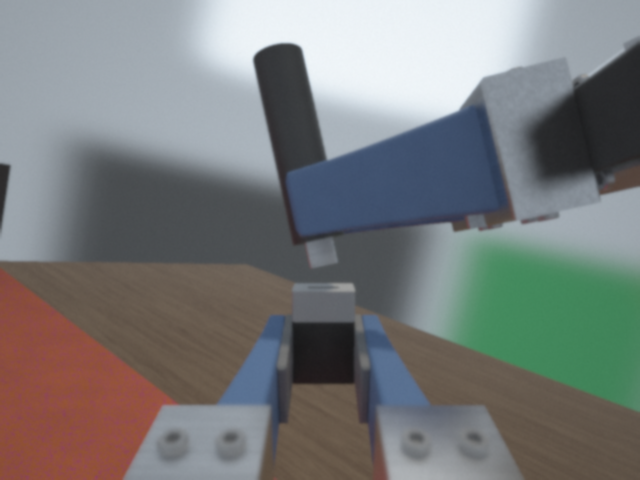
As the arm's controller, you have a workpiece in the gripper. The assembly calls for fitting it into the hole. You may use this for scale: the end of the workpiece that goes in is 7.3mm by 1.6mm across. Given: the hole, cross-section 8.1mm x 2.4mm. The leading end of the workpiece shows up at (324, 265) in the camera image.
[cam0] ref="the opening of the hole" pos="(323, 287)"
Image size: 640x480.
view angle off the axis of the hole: 78.0 deg
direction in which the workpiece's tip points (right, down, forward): [0.22, 0.98, -0.03]
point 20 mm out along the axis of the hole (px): (323, 209)
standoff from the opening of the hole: 5.7 mm
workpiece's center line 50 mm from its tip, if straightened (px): (324, 63)
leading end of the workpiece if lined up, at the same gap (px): (323, 265)
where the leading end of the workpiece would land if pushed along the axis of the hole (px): (324, 287)

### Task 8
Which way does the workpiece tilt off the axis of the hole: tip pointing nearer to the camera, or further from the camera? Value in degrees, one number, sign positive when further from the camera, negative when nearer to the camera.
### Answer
-7.9

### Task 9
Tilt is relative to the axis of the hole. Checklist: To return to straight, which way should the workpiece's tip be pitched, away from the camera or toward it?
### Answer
The tip should be pitched 7.9° away from the camera.

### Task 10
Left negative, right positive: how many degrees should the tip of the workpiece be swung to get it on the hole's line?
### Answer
-12.5°

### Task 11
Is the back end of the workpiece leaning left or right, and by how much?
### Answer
Left, 12.5°
